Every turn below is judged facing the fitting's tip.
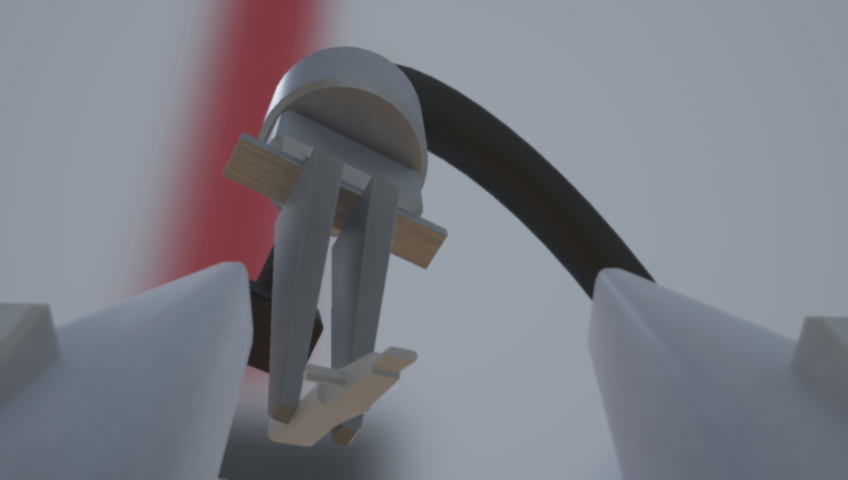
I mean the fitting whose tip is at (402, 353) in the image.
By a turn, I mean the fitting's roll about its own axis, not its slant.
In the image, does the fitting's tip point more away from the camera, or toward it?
toward
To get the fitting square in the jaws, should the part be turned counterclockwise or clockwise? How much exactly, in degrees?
11.4° clockwise
